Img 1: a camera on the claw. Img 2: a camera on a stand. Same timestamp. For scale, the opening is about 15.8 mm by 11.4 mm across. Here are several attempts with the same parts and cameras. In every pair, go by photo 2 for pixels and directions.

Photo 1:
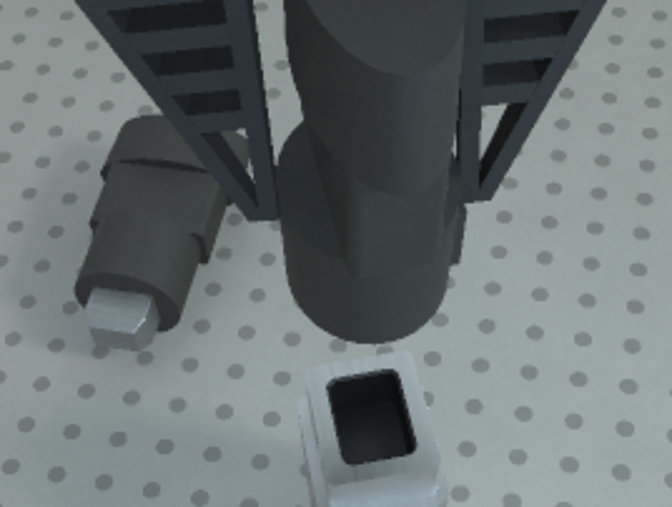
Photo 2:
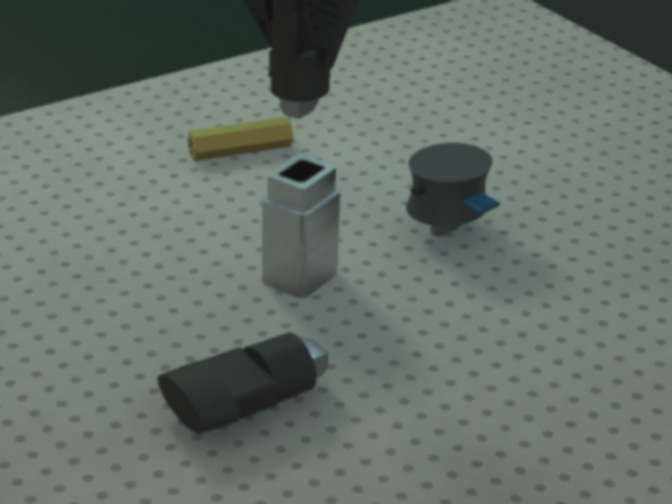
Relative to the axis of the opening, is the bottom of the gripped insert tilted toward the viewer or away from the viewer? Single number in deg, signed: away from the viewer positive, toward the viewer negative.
-3
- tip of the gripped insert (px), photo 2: (298, 112)
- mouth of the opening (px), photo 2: (301, 170)
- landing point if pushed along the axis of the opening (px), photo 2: (297, 173)

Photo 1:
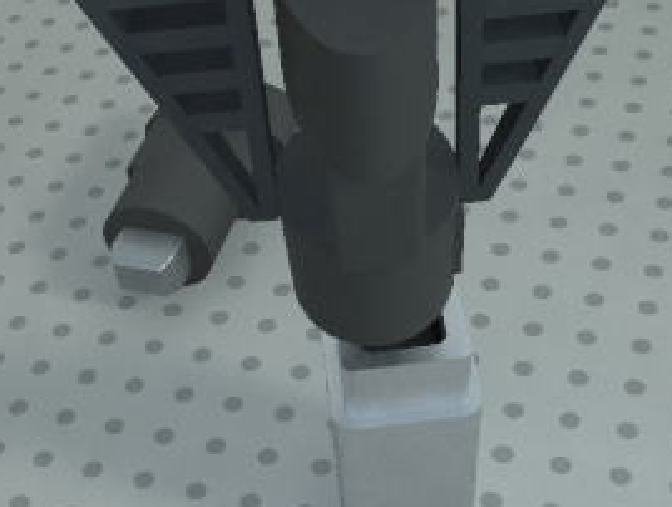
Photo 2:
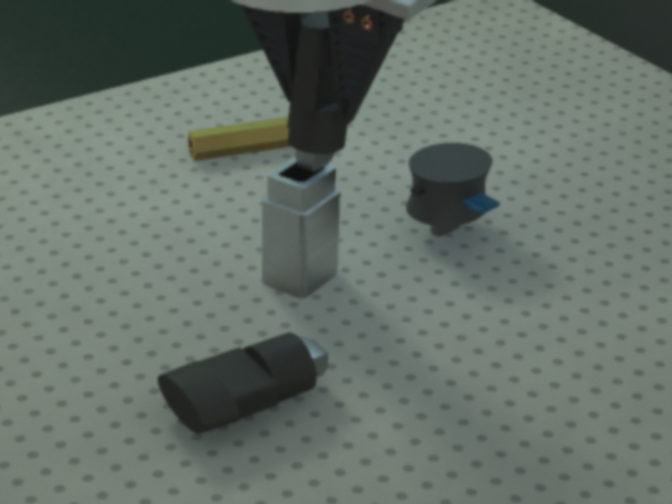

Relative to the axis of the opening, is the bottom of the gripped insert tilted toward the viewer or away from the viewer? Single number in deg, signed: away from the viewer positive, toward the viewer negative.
-6
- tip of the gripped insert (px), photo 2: (313, 165)
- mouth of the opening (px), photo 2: (301, 170)
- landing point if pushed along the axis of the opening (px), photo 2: (313, 170)

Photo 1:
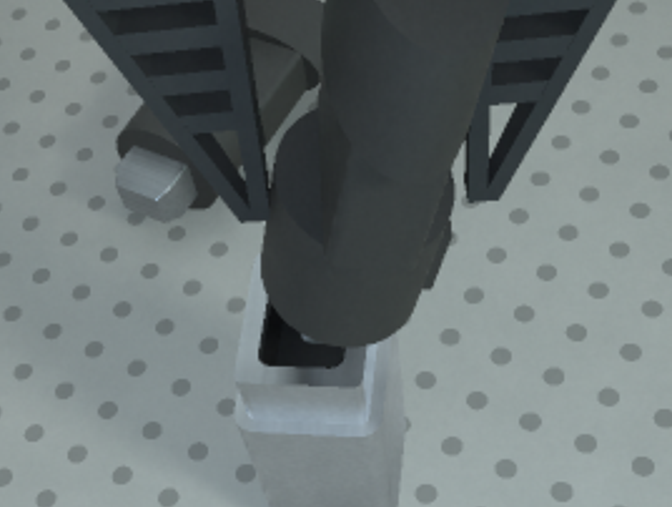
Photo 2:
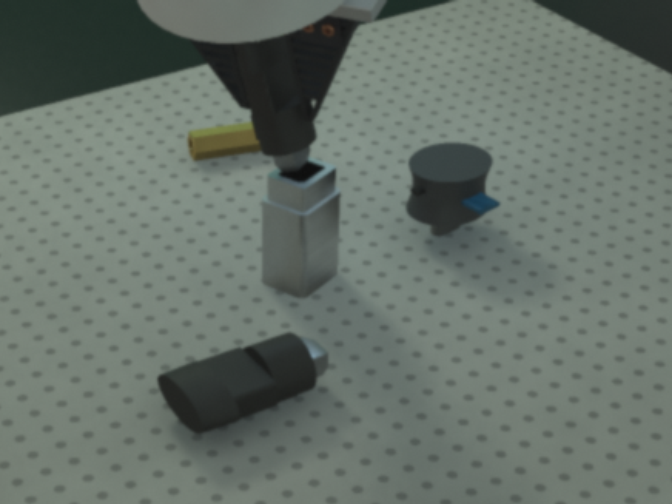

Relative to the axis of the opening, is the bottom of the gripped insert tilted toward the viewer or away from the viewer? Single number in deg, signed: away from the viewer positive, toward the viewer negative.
-6
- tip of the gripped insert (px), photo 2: (294, 165)
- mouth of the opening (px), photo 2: (301, 170)
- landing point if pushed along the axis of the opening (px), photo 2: (294, 168)

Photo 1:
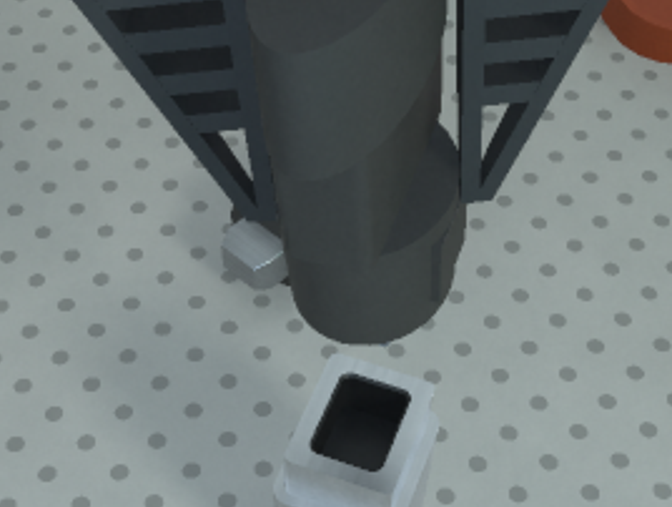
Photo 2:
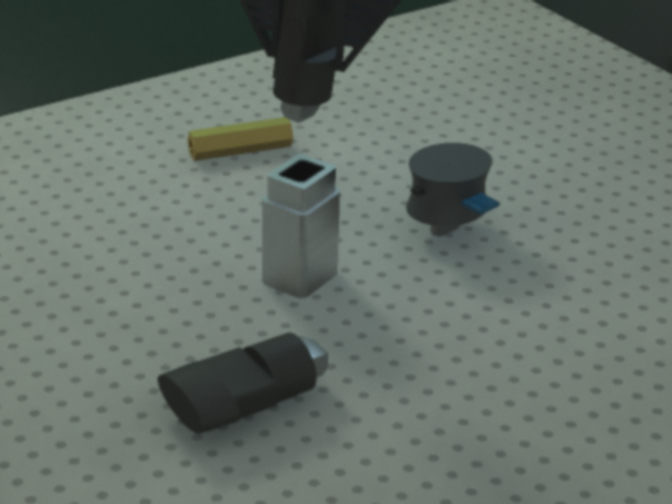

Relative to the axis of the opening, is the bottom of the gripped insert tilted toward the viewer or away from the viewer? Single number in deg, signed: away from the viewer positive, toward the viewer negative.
-2
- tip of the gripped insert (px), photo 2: (299, 116)
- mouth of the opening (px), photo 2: (301, 170)
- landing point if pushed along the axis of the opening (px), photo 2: (298, 173)

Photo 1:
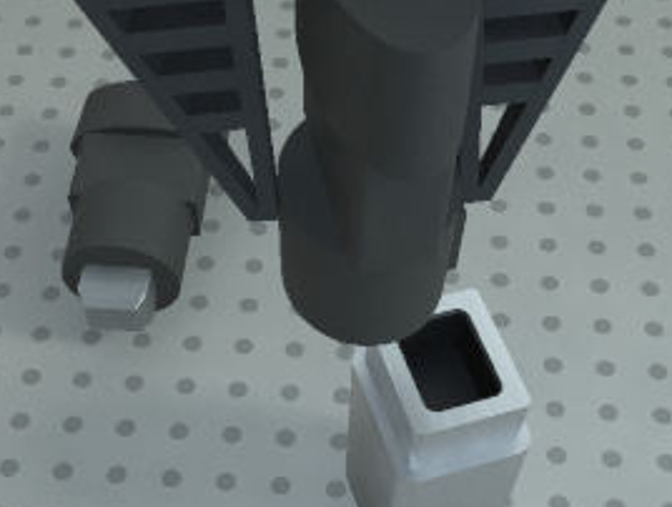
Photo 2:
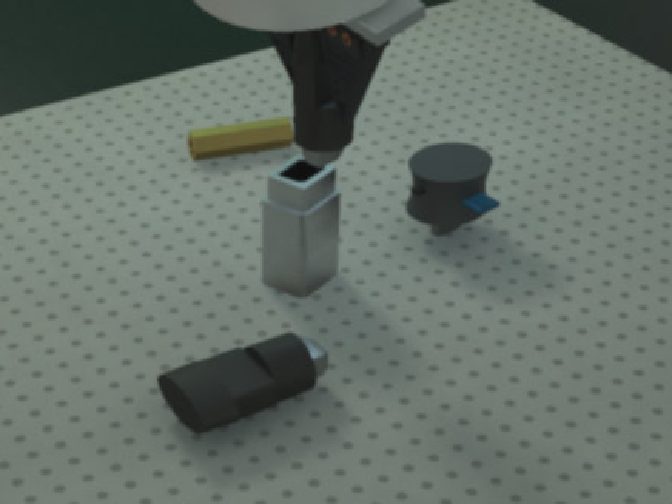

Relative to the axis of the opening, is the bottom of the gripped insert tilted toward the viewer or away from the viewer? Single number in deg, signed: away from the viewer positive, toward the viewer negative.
-1
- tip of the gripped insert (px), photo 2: (322, 160)
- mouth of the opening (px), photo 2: (301, 170)
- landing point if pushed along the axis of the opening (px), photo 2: (321, 185)

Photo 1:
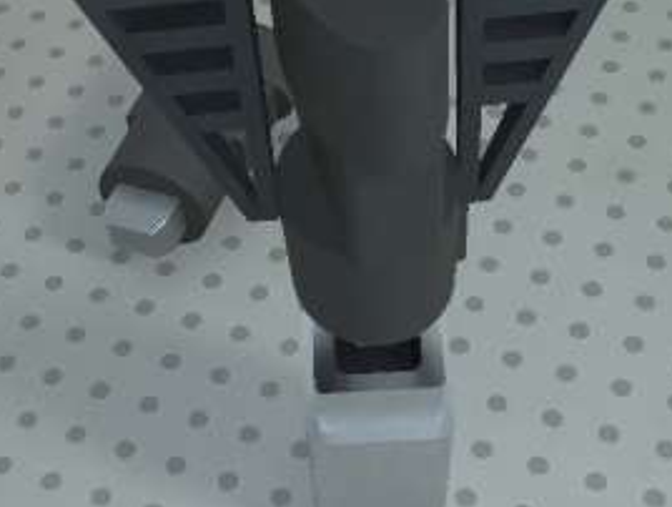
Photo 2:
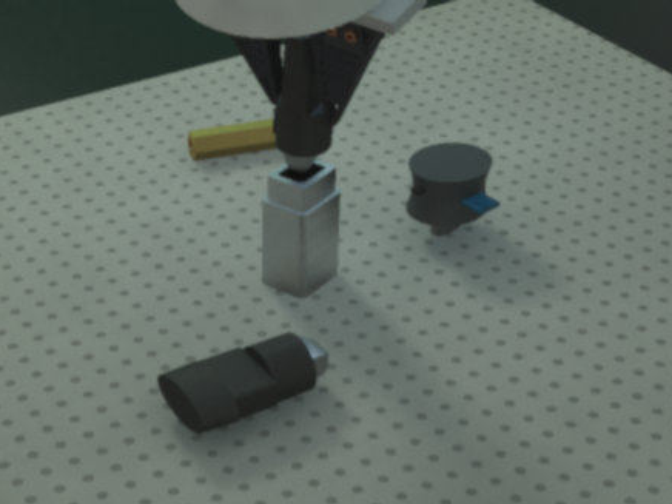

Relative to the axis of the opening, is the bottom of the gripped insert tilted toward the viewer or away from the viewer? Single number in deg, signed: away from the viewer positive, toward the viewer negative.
0
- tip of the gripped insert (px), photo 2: (301, 164)
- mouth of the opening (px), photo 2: (301, 170)
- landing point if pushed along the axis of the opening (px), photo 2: (301, 170)
